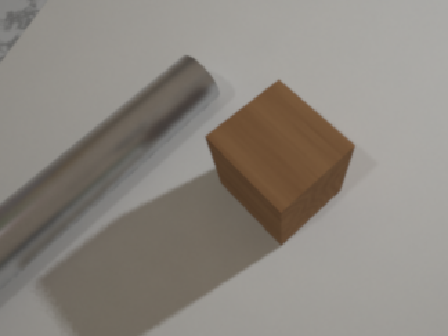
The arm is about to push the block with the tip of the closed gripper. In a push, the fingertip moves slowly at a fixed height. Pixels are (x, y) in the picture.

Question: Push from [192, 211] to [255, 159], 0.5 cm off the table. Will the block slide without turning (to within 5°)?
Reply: No
